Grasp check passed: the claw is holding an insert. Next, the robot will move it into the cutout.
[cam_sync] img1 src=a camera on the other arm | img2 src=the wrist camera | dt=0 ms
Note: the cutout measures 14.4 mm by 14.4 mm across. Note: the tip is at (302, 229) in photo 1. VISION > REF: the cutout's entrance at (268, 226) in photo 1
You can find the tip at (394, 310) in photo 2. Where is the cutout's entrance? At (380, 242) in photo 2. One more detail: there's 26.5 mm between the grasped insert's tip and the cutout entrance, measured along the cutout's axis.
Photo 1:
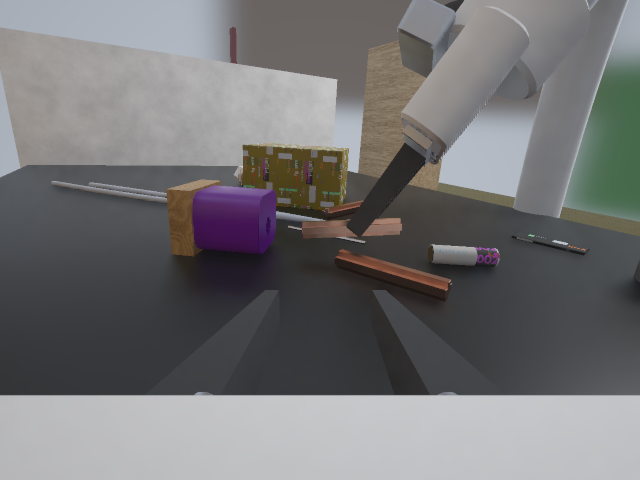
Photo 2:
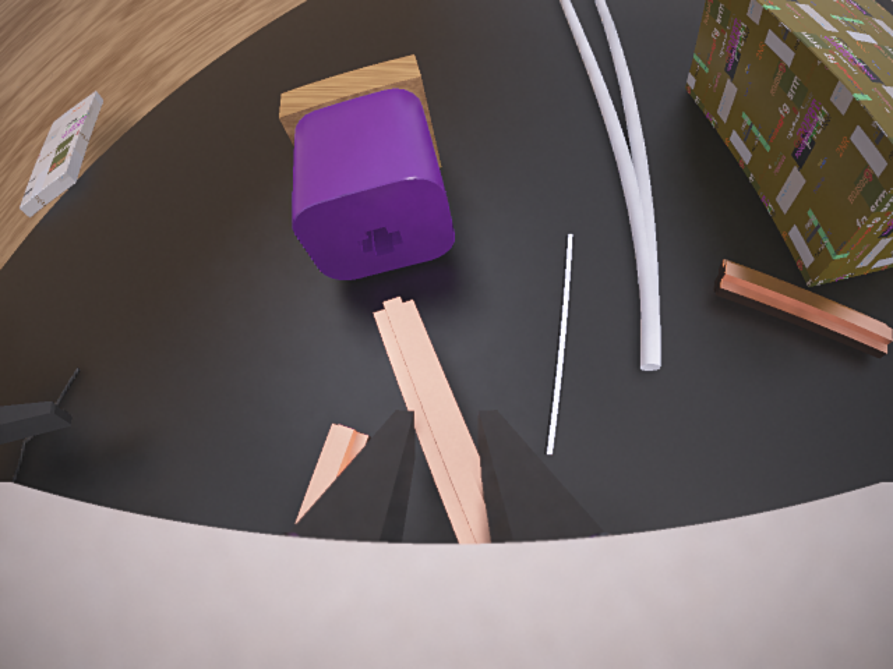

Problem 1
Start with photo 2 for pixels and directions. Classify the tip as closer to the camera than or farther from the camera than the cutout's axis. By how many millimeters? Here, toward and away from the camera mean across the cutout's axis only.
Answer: 0.9 mm farther

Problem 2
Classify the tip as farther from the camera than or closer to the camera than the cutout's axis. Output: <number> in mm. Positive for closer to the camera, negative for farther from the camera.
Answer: -0.9

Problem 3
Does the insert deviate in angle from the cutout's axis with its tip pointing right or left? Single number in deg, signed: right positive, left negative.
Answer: -10

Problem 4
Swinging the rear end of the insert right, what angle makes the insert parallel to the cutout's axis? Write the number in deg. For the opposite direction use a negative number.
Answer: -10

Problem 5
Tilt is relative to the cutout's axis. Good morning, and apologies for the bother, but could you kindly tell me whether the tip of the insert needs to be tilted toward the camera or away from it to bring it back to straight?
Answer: Toward
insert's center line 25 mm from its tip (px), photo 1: (334, 228)
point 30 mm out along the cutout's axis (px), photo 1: (306, 229)
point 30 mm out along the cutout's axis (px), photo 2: (392, 319)
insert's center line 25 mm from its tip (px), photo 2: (420, 378)
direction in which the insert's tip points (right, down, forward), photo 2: [-0.35, -0.79, 0.50]
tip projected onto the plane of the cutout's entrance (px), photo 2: (384, 243)
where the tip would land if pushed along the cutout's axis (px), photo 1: (268, 227)

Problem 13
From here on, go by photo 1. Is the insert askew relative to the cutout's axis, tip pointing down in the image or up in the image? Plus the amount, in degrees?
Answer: 7° down
